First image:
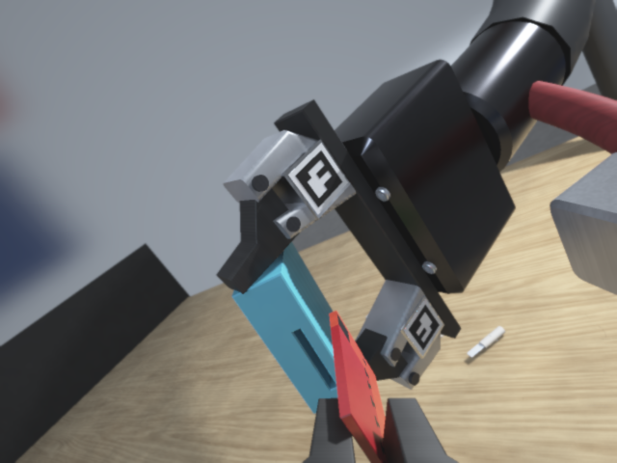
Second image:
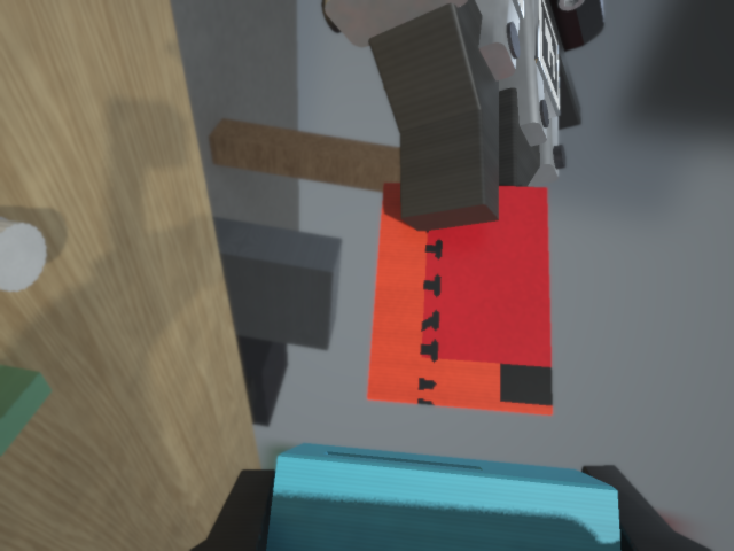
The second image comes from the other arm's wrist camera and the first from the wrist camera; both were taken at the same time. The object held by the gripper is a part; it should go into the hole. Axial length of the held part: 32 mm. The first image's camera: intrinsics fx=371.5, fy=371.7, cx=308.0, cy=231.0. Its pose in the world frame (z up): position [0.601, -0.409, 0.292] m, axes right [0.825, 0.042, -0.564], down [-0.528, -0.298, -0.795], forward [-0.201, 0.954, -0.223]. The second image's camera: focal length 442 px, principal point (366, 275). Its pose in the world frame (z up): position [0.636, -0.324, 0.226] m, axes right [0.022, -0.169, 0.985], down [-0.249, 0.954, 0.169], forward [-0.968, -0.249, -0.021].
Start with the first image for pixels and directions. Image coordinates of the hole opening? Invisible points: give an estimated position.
(316, 360)

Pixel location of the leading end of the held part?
(353, 345)

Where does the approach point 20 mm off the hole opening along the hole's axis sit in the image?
(318, 416)

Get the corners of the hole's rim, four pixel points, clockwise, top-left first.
(293, 332), (300, 329), (337, 387), (330, 390)

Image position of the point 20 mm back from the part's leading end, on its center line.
(364, 406)

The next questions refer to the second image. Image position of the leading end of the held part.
(456, 407)

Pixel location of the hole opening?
(401, 460)

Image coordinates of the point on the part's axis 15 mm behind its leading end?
(460, 297)

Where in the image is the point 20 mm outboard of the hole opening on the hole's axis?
(408, 336)

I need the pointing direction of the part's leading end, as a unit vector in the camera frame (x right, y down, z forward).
[-0.08, 0.96, -0.25]

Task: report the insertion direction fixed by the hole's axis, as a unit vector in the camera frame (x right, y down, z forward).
[-0.08, 0.96, -0.25]

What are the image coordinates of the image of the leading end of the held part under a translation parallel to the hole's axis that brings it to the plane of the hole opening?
(454, 482)

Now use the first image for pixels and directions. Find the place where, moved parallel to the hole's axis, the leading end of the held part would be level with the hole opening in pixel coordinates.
(349, 324)

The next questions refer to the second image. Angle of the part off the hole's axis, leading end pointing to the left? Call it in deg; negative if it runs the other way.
0

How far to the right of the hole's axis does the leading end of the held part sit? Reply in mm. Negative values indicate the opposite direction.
7.6

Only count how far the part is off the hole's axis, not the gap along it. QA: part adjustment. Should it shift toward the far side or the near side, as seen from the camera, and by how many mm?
Far side, 14.1 mm

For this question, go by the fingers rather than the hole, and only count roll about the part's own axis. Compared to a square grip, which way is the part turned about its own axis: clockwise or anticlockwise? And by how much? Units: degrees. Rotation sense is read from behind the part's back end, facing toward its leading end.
Anticlockwise, 28°

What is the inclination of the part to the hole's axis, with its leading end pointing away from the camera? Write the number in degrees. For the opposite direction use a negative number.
0
